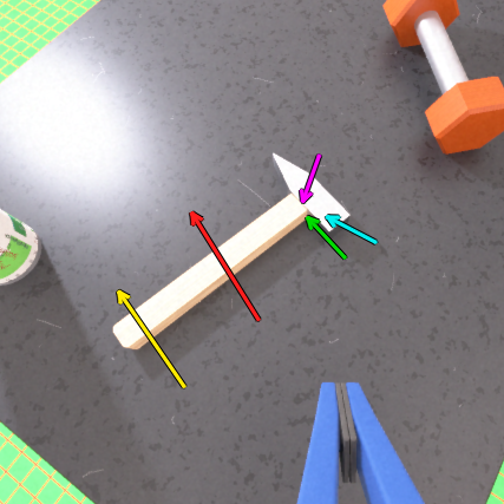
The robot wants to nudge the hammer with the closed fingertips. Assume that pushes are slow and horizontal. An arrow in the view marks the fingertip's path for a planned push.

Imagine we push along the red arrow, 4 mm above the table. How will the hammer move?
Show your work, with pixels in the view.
The push goes from (258, 319) to (192, 213).
In the view, it goes mostly up.
The center of mass is at (300, 207).
The push's line passes left of the center of mass.
Pushing up, left of the center of mass, turns it clockwise.
Answer: It slides, and turns clockwise by about 40° (seen from above).
